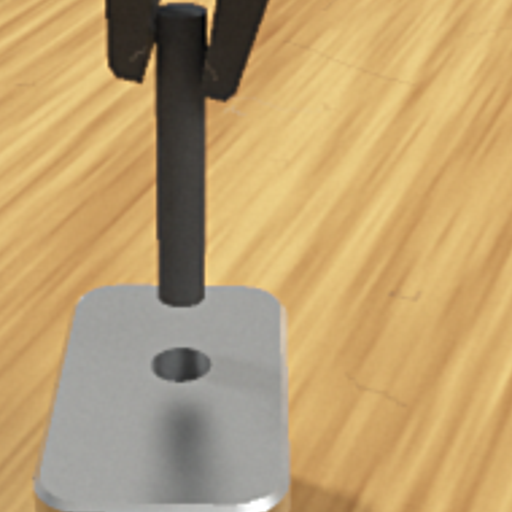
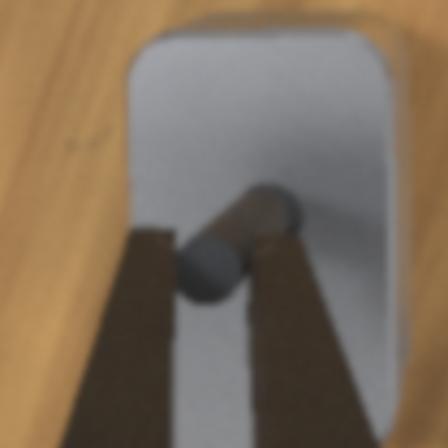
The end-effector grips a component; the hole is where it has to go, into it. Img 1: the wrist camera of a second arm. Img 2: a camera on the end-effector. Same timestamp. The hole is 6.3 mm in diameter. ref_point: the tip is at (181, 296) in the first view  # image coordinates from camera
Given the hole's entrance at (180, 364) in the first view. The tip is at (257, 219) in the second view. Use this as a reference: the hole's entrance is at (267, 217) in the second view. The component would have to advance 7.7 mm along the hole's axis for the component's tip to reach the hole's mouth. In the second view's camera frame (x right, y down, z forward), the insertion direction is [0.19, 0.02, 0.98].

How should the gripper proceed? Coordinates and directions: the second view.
Swing the component's back end 3° down in the image, pivoting on its tip. Shift the component 1.2 mm down in the image. Then slide it straight in.
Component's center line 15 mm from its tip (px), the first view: (181, 160)
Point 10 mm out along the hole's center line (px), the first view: (178, 282)
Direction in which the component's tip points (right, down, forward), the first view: [-0.01, 0.88, 0.48]
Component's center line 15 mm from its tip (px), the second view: (234, 242)
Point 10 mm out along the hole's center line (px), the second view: (252, 238)
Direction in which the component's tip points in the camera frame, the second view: [0.18, 0.08, 0.98]
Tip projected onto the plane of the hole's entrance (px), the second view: (269, 203)
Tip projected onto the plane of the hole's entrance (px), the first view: (182, 357)
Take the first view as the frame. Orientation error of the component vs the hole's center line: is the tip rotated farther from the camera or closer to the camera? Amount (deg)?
3° closer
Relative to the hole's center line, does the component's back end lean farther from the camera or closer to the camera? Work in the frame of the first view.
Farther
